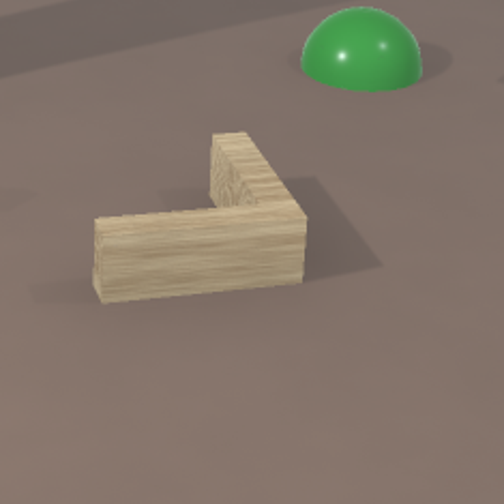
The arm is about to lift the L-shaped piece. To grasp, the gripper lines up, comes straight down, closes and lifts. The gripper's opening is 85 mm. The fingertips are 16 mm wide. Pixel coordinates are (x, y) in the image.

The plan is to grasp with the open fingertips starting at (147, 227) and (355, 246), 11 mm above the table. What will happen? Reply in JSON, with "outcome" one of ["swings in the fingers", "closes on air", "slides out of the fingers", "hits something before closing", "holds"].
{"outcome": "holds"}
